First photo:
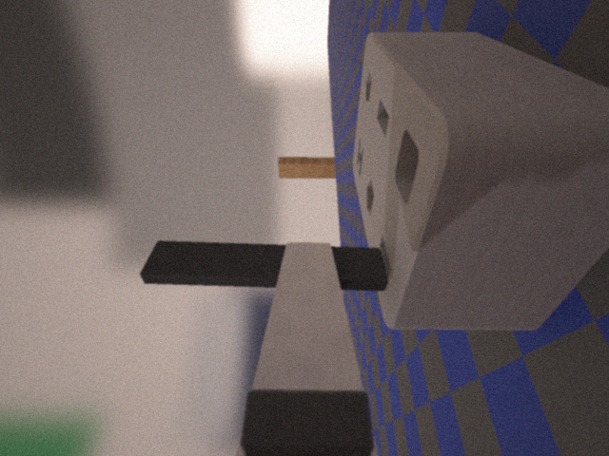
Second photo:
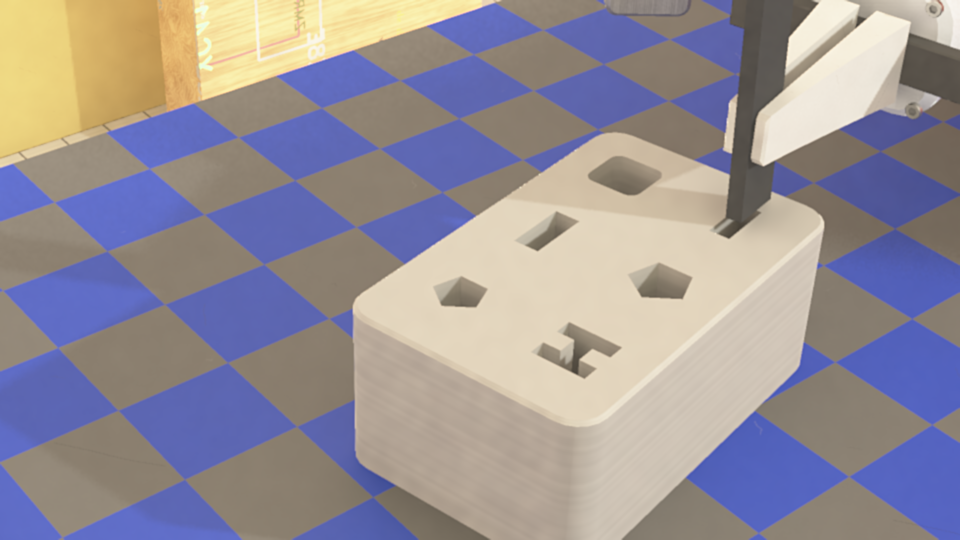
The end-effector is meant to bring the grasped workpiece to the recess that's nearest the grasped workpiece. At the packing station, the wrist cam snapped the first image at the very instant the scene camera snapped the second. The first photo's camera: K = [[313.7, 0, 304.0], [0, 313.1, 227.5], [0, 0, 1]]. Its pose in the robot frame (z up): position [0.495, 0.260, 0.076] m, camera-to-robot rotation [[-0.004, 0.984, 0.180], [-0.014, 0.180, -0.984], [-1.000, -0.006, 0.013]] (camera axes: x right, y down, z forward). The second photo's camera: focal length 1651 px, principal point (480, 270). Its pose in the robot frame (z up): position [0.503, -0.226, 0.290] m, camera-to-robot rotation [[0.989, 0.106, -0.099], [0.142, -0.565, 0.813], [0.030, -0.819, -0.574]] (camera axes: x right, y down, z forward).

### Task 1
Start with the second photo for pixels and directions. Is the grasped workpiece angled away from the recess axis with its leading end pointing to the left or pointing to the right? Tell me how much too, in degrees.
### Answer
2° right
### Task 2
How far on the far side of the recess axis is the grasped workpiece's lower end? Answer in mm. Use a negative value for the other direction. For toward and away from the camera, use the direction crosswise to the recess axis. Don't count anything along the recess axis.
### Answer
4.4
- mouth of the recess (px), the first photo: (384, 256)
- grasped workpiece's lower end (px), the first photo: (383, 268)
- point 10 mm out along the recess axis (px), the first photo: (356, 256)
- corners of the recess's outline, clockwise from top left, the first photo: (382, 234), (391, 268), (387, 281), (379, 246)
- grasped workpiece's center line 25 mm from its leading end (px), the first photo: (310, 266)
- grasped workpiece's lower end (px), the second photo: (748, 210)
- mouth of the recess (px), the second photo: (735, 221)
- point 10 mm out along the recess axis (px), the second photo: (740, 189)
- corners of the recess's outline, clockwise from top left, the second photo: (708, 230), (741, 204), (761, 212), (729, 239)
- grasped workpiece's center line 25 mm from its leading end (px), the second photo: (756, 128)
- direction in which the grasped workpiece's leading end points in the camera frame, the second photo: [0.00, 0.83, 0.55]
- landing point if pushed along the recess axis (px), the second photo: (747, 214)
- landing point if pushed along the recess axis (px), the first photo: (387, 268)
